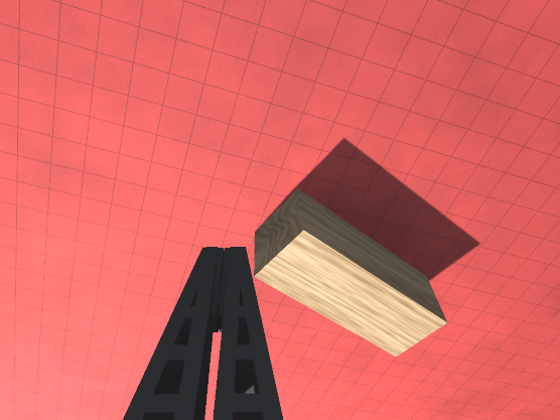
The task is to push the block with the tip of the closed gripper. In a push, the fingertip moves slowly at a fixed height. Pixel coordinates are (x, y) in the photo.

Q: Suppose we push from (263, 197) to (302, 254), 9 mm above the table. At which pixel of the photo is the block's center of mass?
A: (349, 276)

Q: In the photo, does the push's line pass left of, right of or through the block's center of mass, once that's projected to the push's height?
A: Left of it

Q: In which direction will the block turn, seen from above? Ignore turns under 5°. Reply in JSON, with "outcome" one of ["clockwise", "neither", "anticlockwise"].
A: {"outcome": "anticlockwise"}
